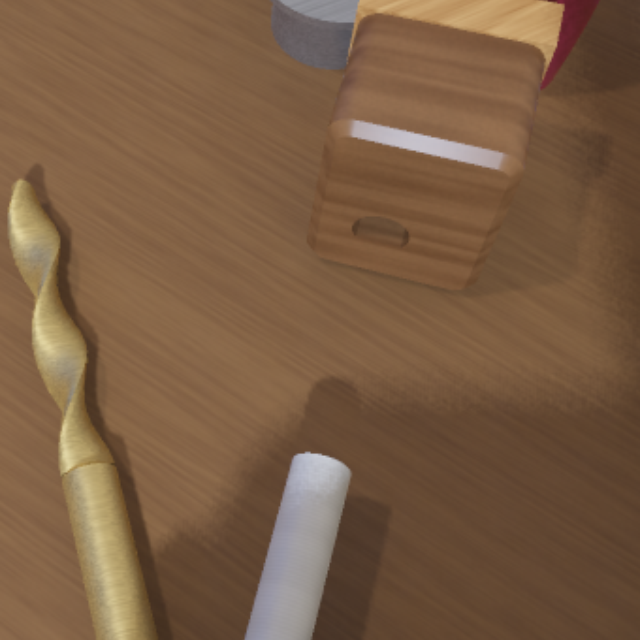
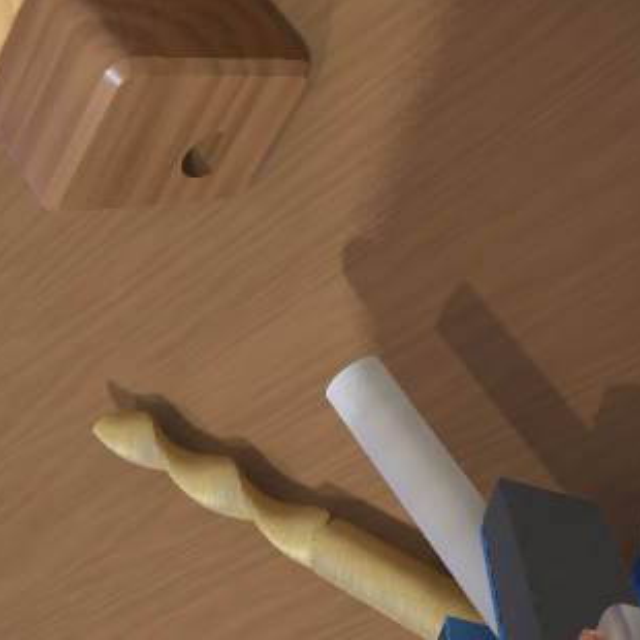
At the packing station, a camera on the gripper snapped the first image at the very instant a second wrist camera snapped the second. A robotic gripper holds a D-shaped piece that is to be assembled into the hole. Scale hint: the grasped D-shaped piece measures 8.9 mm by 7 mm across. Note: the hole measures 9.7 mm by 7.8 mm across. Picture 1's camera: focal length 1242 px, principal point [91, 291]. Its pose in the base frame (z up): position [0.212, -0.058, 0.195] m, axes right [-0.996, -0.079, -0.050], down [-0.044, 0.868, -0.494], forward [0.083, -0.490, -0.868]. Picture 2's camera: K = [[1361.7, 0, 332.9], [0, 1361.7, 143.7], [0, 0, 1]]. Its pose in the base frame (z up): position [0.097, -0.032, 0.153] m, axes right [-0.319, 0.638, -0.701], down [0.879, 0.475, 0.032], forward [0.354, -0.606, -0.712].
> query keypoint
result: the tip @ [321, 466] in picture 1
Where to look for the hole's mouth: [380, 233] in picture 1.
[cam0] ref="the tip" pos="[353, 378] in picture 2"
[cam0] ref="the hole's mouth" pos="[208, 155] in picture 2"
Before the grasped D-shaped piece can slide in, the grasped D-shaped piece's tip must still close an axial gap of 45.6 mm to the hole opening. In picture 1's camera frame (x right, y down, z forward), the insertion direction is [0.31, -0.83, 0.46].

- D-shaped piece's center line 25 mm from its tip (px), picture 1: [281, 625]
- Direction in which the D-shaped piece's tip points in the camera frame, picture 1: [0.31, -0.83, 0.46]
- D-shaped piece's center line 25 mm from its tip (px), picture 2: [459, 524]
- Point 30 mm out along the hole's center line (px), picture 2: [310, 293]
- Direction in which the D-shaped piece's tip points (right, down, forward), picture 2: [-0.54, -0.67, 0.51]
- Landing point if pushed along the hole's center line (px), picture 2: [191, 155]
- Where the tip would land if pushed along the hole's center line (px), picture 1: [384, 222]
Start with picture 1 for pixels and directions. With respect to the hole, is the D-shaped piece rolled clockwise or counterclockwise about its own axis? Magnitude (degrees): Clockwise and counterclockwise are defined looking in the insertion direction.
Clockwise, 1°
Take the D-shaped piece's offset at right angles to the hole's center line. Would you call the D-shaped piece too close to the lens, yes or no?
Yes
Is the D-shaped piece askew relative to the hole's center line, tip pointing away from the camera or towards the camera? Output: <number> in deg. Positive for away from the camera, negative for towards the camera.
0
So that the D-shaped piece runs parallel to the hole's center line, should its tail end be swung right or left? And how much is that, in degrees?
0°
